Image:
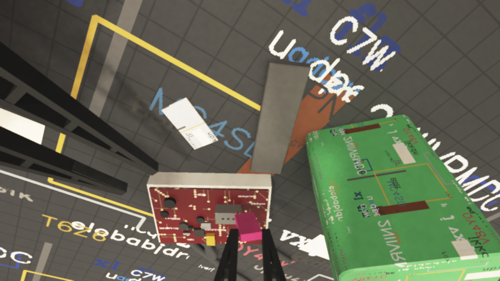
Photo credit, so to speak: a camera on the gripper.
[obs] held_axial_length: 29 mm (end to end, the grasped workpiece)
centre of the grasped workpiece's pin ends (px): (241, 210)
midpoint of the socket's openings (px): (228, 219)
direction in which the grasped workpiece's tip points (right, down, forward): [-0.20, -0.22, 0.95]
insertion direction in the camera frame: [-0.01, -0.52, 0.85]
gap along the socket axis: 2.3 mm
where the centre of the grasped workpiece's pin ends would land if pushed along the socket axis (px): (242, 207)
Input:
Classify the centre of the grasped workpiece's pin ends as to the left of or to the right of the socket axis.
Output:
right
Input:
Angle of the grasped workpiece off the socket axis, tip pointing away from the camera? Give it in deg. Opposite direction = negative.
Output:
+19
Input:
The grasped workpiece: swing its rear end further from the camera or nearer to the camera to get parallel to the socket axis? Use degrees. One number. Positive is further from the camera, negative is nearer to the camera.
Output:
+19
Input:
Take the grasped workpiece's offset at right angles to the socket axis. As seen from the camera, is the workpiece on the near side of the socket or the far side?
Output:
near
